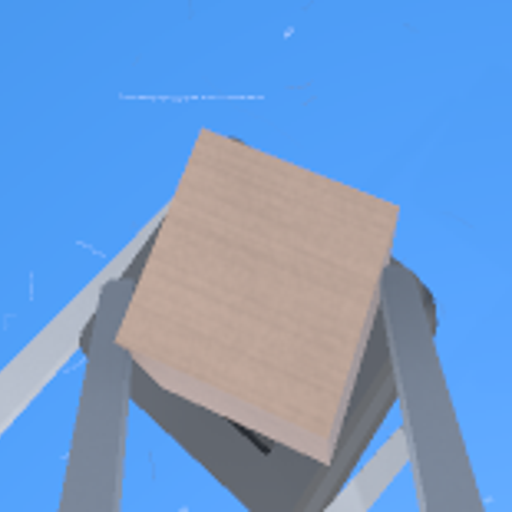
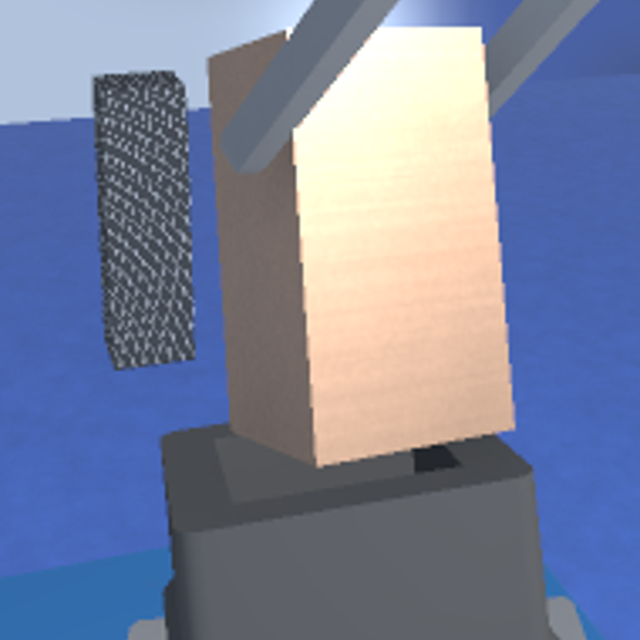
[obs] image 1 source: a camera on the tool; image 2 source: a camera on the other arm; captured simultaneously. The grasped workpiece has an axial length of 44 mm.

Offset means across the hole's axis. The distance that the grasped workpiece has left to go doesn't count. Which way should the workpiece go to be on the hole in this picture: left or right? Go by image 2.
left
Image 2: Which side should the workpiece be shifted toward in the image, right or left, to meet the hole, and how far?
Left, 4.5 mm
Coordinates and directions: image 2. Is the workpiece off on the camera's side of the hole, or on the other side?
the other side
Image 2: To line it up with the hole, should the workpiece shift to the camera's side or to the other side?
the camera's side
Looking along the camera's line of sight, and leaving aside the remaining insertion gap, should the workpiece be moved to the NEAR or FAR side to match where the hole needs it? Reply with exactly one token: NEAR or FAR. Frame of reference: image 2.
NEAR
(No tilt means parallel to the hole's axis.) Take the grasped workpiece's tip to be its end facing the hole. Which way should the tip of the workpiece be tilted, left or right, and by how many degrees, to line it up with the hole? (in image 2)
Right, 1.6 degrees
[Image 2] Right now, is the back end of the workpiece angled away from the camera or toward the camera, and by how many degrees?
Away from the camera, 4.7 degrees
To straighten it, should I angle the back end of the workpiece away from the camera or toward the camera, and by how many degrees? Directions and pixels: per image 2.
Toward the camera, 4.7 degrees
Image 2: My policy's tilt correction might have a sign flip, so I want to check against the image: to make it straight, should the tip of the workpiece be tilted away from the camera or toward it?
The tip should be tilted away from the camera.
